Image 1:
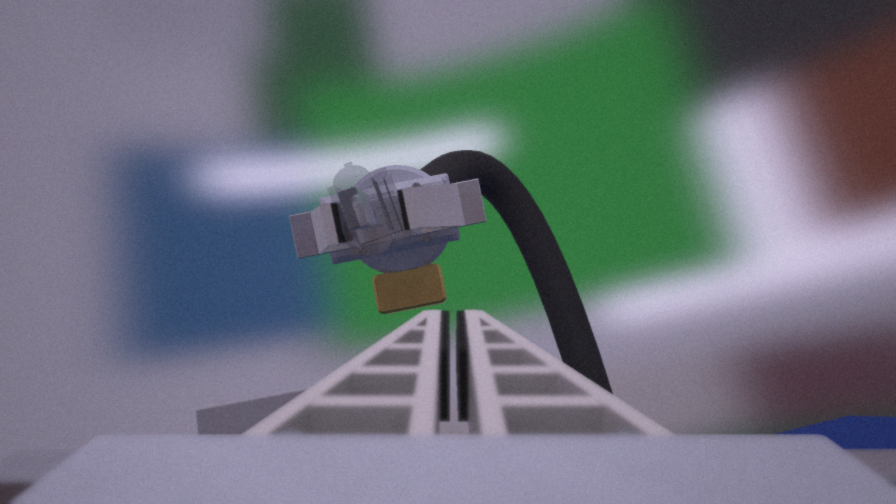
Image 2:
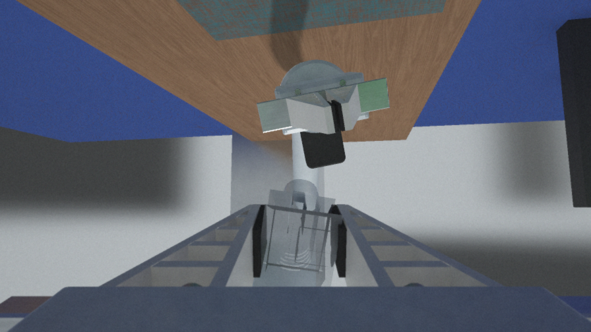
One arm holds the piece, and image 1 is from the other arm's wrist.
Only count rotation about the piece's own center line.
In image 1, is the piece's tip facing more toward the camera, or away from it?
Toward
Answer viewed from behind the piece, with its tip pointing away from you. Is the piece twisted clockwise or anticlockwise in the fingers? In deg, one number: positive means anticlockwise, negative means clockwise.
-8
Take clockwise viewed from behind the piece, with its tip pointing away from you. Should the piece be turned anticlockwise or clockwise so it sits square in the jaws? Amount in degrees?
8° anticlockwise
